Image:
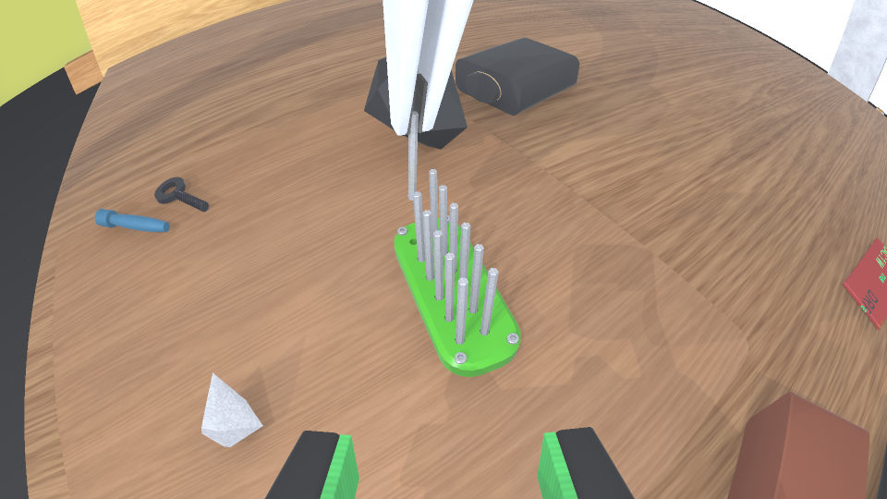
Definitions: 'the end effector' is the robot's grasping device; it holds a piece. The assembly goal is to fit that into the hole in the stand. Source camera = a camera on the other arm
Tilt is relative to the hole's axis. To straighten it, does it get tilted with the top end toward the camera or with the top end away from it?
Top away
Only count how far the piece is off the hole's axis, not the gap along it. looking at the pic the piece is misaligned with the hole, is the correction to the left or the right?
to the left
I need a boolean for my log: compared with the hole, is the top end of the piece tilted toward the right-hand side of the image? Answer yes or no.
yes
